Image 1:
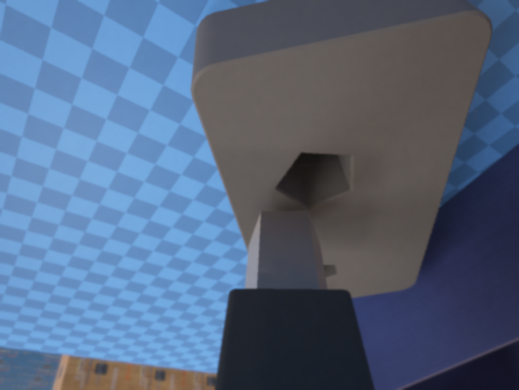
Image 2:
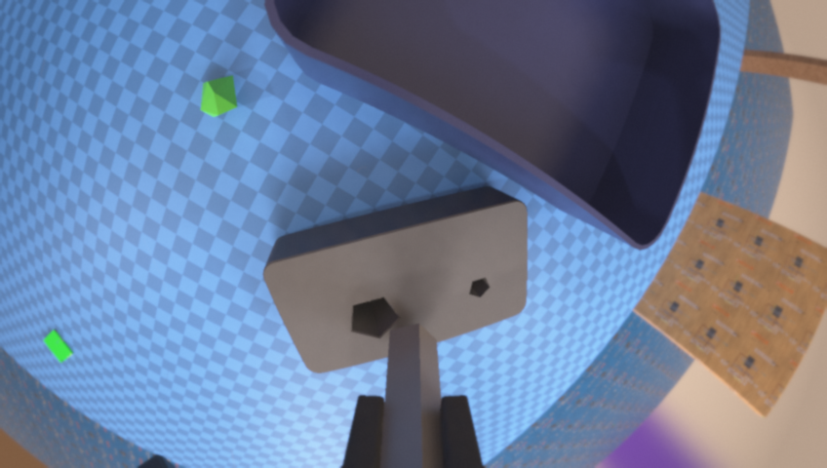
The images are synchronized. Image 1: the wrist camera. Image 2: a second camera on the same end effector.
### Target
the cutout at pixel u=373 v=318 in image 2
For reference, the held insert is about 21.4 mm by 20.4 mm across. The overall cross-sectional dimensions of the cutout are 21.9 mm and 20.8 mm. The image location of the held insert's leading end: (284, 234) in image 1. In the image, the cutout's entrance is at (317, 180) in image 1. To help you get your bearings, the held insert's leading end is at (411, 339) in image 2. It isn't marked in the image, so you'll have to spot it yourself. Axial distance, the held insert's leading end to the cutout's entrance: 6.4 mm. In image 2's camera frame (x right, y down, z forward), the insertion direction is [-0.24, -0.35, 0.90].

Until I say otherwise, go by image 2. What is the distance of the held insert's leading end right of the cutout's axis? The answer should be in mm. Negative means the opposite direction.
13.1
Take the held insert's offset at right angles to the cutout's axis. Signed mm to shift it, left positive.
13.1 mm
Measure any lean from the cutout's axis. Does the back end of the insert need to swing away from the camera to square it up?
No
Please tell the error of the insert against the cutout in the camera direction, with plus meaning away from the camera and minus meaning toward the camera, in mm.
+12.3 mm
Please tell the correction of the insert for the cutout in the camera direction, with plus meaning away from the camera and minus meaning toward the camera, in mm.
-12.3 mm
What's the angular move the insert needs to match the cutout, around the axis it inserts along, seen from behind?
10 degrees clockwise
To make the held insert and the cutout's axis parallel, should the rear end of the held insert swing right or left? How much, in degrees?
Right, 15°
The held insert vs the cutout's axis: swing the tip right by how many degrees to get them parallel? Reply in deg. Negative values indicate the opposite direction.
-15
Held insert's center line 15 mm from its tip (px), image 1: (285, 271)
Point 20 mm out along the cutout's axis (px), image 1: (333, 239)
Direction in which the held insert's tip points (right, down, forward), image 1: [0.03, -0.55, 0.84]
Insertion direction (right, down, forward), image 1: [-0.08, -0.73, 0.68]
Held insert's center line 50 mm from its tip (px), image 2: (410, 442)
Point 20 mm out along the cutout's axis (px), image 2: (381, 348)
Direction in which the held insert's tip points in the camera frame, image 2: [0.00, -0.46, 0.89]
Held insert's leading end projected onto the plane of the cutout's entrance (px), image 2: (408, 330)
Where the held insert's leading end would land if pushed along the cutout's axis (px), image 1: (281, 217)
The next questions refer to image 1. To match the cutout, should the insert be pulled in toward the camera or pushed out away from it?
Pulled in
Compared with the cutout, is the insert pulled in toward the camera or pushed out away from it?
Pushed out
